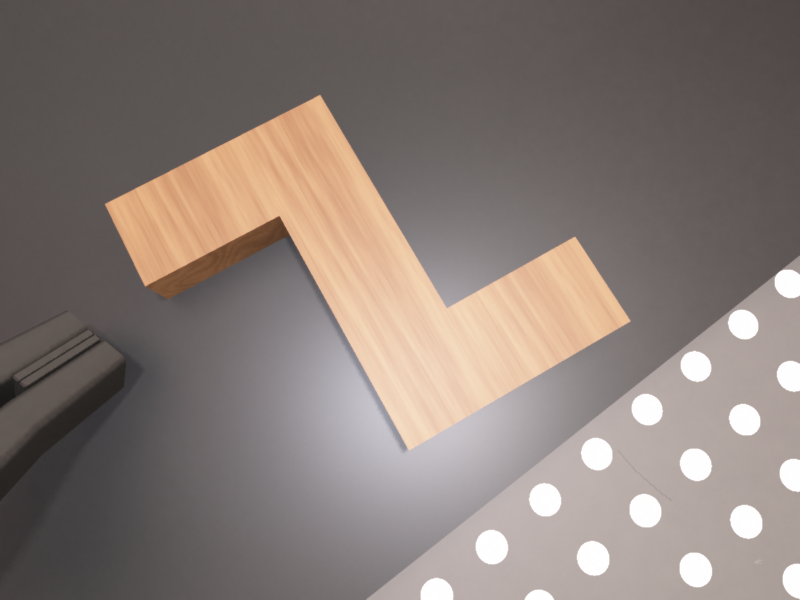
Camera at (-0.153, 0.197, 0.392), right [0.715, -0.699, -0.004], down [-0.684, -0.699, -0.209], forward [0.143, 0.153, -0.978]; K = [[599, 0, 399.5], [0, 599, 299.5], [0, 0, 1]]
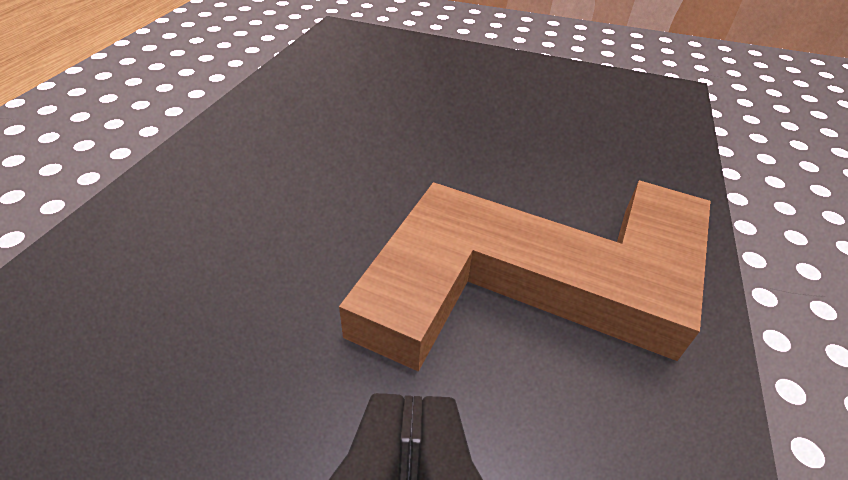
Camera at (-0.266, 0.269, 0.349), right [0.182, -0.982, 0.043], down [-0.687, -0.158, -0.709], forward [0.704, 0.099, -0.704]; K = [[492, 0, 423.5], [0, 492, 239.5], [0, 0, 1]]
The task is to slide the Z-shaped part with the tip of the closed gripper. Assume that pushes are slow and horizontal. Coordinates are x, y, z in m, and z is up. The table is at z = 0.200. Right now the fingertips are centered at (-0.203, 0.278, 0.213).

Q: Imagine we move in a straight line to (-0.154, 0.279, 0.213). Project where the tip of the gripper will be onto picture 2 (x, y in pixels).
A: (438, 291)

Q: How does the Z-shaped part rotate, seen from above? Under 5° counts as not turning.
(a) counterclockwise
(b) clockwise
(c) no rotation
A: b
